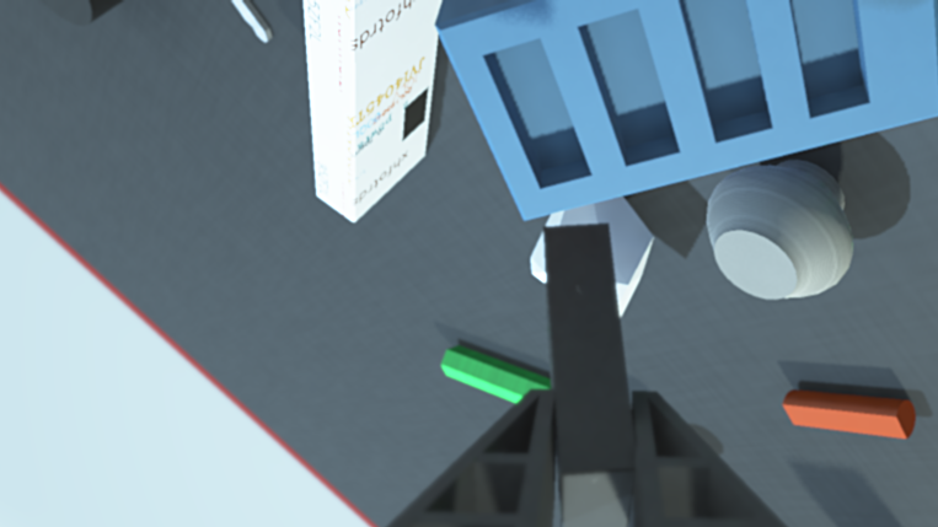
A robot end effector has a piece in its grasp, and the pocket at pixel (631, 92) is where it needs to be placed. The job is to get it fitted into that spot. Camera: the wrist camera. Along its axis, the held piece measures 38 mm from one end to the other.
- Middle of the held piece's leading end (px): x=575, y=278
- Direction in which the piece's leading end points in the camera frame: [-0.08, -0.86, 0.51]
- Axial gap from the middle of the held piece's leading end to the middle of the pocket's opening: 36.7 mm
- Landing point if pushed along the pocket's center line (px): x=581, y=148
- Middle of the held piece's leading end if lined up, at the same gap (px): x=635, y=219
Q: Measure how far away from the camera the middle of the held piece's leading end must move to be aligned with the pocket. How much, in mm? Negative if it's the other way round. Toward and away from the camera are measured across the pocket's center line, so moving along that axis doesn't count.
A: -11.4
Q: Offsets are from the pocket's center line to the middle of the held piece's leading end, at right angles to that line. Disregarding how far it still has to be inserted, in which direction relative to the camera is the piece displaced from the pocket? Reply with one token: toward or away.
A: away
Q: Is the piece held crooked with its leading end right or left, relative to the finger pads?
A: Left
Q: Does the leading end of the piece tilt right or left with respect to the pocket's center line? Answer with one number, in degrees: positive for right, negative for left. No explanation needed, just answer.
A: -5.7
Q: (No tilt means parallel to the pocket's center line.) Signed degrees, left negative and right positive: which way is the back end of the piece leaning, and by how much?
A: +5.7°
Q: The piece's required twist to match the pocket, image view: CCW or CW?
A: CCW
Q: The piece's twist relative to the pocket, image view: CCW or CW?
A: CW
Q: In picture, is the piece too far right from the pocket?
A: No
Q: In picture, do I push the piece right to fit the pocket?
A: Yes
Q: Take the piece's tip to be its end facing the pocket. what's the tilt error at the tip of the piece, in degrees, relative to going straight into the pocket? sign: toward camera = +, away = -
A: +15.4°
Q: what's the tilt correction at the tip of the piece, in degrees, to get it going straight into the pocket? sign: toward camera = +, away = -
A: -15.4°
